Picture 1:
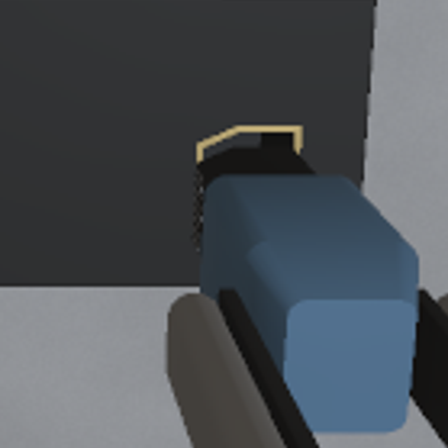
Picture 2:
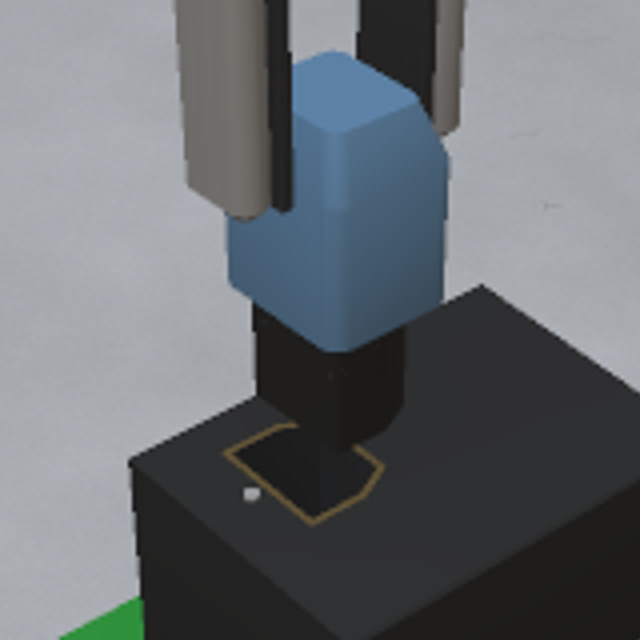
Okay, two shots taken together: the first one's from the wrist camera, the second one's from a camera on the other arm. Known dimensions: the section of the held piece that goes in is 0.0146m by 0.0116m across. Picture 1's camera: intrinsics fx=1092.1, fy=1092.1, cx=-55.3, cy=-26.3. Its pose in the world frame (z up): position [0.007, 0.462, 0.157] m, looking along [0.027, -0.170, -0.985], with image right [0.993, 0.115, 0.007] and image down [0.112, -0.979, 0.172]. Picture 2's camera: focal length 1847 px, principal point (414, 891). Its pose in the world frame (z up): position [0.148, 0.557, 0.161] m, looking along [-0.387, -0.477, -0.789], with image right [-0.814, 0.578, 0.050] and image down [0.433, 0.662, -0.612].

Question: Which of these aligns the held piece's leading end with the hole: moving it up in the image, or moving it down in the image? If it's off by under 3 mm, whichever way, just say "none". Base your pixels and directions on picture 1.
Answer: none

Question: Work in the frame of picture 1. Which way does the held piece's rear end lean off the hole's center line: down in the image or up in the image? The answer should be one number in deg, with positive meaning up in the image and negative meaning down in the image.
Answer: -2

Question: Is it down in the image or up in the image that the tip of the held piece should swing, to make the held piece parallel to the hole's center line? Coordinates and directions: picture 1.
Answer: Down

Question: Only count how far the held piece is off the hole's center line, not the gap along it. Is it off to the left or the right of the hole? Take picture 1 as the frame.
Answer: left

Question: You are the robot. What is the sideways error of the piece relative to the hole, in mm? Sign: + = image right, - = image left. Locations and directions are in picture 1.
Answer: -2.9 mm
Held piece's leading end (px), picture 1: (240, 200)
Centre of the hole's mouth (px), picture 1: (246, 185)
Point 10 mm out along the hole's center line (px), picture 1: (269, 215)
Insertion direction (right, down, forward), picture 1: [-0.01, -0.17, 0.99]
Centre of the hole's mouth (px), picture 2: (310, 465)
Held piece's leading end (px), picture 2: (335, 406)
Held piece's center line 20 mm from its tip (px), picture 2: (335, 246)
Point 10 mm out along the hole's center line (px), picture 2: (311, 394)
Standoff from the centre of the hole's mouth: 7.6 mm
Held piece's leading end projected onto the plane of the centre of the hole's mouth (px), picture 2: (334, 459)
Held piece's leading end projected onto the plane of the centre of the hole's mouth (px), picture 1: (224, 178)
